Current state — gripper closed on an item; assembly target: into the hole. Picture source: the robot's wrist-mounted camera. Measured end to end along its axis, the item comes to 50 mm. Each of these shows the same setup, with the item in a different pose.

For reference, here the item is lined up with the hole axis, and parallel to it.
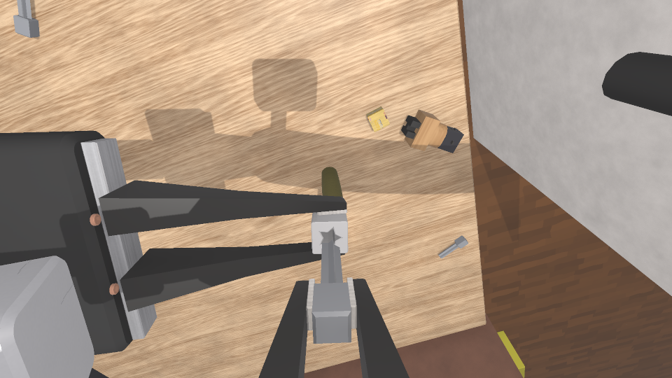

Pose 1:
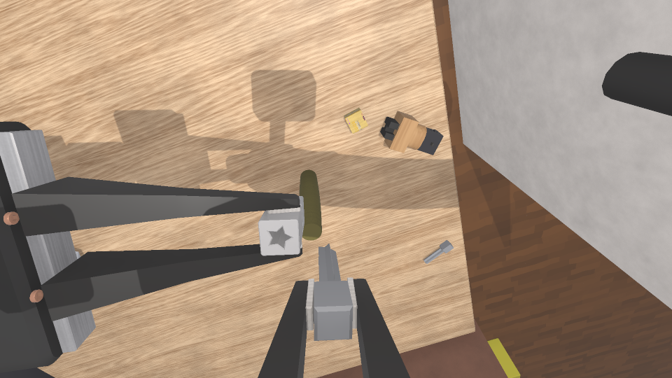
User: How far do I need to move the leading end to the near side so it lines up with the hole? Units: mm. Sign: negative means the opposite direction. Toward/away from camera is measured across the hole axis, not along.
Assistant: 3.4
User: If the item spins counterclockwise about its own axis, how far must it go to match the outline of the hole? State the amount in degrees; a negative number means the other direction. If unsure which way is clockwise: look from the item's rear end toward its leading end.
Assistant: 1.7
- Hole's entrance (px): [279, 238]
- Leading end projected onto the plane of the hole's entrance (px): [326, 251]
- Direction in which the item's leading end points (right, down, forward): [-0.08, -0.21, 0.97]
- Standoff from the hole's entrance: 0.7 mm

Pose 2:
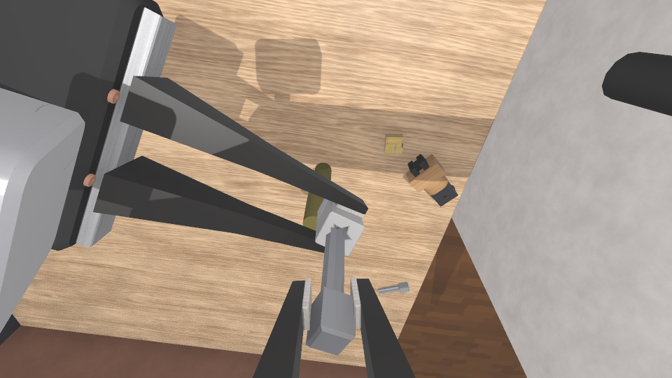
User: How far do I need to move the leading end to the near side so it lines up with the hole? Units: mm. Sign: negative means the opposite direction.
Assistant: -2.4
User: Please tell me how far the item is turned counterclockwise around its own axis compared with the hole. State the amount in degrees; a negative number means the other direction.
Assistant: 1.2
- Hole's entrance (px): [339, 234]
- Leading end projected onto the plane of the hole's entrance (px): [335, 230]
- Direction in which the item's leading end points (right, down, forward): [0.03, -0.52, 0.85]
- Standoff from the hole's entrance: 3.4 mm

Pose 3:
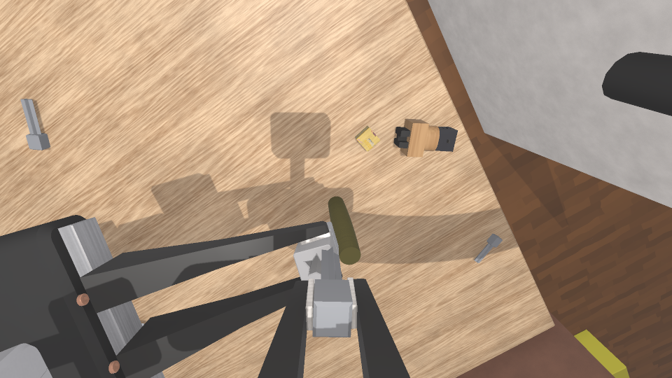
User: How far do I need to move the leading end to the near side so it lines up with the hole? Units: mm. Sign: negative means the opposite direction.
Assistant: -6.1
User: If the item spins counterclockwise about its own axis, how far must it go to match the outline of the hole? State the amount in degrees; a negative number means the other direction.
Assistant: 18.3
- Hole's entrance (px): [316, 266]
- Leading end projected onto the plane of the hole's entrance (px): [329, 254]
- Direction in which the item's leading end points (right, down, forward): [-0.04, -0.16, 0.99]
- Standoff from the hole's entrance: 0.3 mm

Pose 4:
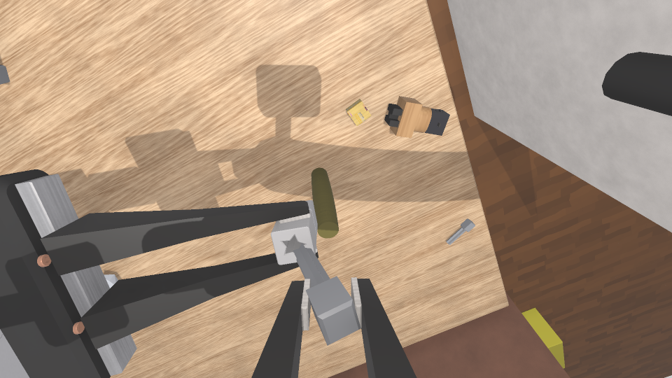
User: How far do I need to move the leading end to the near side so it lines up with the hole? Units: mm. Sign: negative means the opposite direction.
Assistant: 0.3
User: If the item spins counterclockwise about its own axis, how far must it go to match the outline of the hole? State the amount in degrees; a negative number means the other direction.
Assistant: -5.6
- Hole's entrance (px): [293, 246]
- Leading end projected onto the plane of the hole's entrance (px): [302, 248]
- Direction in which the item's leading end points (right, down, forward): [-0.34, -0.22, 0.92]
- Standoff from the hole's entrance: 3.1 mm

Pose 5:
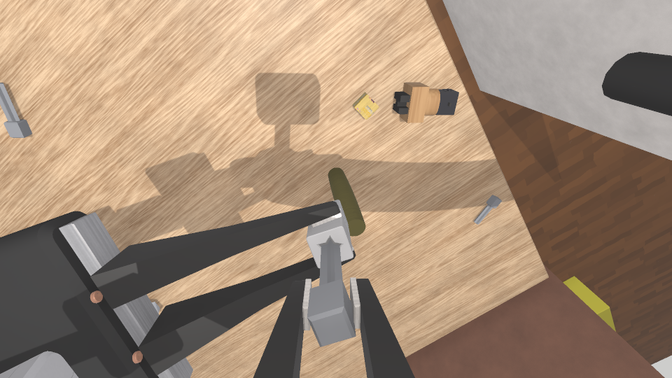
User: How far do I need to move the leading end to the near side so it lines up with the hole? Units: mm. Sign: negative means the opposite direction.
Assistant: -0.1
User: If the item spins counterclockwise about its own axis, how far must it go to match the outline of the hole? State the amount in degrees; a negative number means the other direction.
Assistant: 0.0
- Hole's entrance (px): [330, 248]
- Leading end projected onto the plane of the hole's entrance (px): [330, 247]
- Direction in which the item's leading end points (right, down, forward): [-0.03, -0.28, 0.96]
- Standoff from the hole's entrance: 0.2 mm
